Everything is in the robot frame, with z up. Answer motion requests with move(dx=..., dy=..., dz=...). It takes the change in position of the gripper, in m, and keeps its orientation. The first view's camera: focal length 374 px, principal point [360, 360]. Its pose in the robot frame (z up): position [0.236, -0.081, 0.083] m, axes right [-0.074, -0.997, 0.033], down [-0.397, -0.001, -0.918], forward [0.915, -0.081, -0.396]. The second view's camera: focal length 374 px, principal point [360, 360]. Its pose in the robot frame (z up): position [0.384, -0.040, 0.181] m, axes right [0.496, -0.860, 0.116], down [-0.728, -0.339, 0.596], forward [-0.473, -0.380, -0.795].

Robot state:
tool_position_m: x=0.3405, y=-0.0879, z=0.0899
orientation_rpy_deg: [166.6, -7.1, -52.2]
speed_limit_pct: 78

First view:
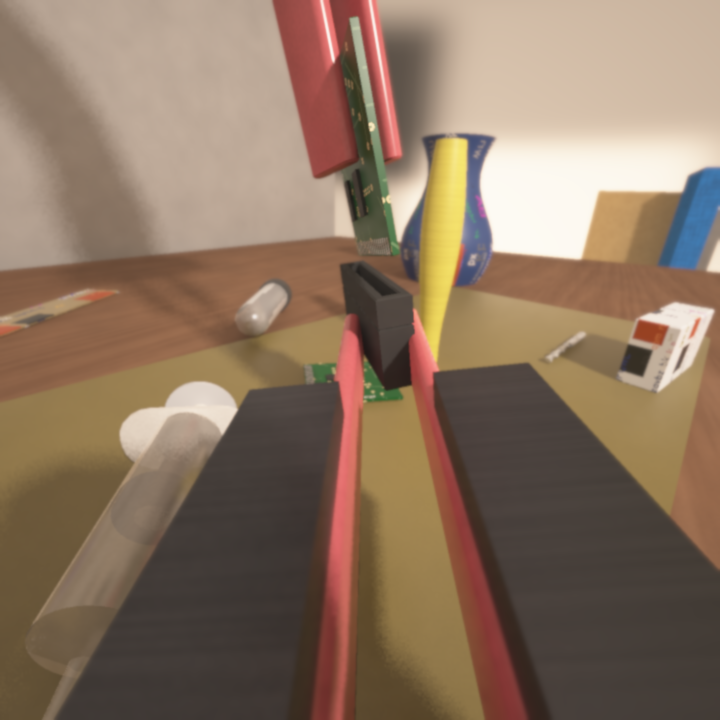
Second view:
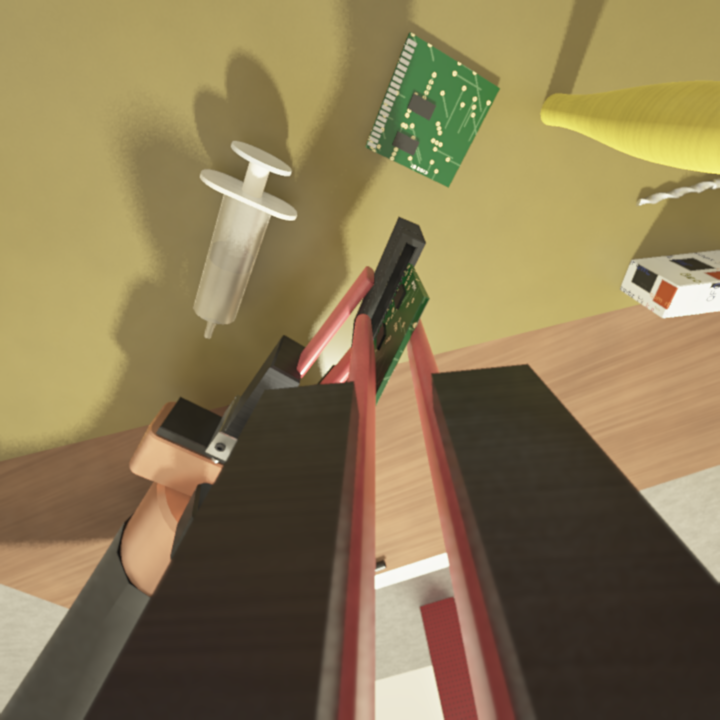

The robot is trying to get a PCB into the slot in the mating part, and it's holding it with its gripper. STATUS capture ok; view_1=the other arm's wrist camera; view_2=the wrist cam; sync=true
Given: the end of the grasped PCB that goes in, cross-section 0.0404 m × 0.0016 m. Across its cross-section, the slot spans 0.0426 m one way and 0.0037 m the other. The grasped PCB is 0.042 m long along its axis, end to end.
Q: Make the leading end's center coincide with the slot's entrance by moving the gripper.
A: move(dx=0.0034, dy=0.0012, dz=-0.0060)
